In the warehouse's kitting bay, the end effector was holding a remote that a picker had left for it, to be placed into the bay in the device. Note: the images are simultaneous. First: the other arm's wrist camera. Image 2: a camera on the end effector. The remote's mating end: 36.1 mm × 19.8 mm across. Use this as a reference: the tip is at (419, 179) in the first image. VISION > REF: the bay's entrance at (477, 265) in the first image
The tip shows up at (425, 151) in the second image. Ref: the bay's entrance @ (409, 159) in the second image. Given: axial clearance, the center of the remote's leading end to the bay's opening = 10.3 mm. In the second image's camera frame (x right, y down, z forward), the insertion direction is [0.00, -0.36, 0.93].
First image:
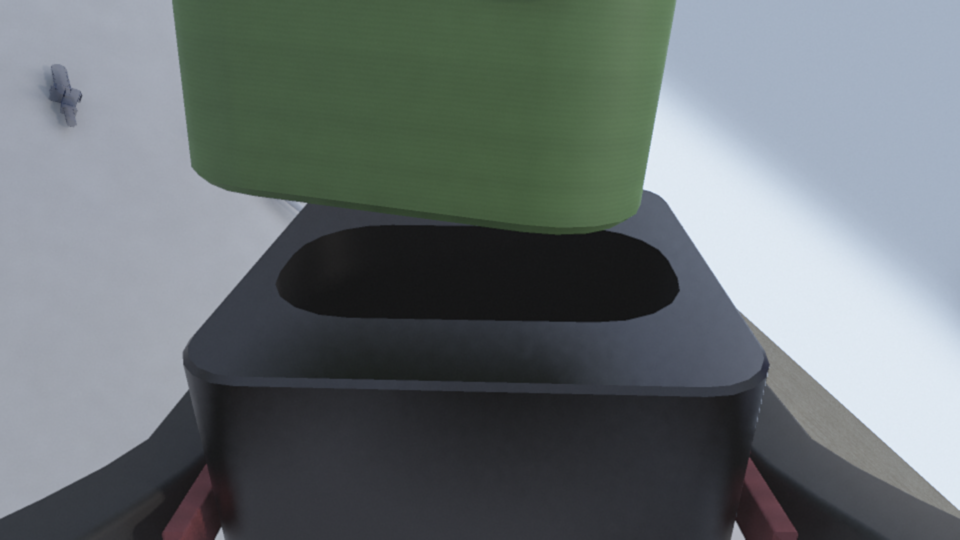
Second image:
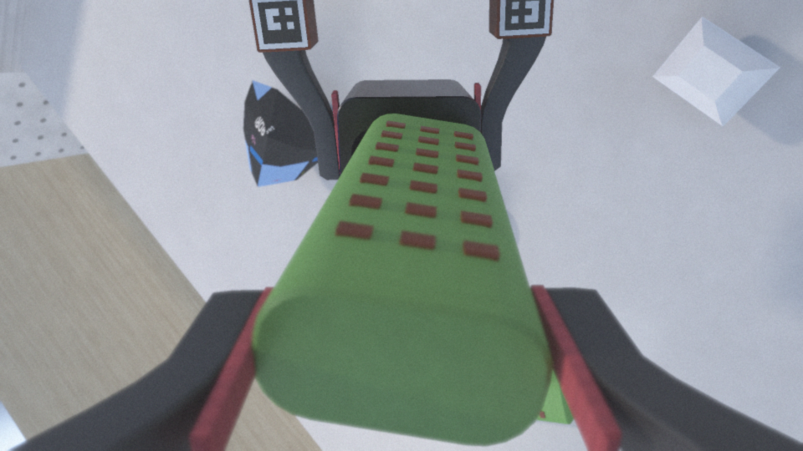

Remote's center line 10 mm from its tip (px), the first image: (423, 54)
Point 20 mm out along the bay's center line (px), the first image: (476, 50)
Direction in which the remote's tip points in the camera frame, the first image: [-0.07, 0.91, 0.41]
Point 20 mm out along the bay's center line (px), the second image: (410, 176)
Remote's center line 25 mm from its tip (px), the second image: (422, 175)
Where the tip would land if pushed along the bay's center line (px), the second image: (424, 143)
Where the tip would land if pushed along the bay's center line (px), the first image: (424, 289)
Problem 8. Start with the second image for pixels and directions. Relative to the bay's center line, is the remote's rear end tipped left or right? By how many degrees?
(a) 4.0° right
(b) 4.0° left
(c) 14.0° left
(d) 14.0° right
b
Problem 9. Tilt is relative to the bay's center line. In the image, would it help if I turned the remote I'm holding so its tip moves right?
No
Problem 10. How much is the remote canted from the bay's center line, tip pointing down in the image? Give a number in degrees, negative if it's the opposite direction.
-1.3
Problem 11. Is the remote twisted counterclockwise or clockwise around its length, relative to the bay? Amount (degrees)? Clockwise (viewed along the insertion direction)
8.6° clockwise
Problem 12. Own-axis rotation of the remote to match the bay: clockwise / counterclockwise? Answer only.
Counterclockwise
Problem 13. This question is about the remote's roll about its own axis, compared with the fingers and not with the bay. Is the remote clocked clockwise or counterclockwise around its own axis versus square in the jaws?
Clockwise
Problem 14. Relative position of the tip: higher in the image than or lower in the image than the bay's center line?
Higher
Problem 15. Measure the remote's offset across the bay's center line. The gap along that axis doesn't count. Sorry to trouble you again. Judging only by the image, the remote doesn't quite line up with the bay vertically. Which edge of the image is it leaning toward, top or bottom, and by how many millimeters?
Top, 5.2 mm
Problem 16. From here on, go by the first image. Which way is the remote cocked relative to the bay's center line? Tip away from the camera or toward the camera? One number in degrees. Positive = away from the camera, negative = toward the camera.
-0.9
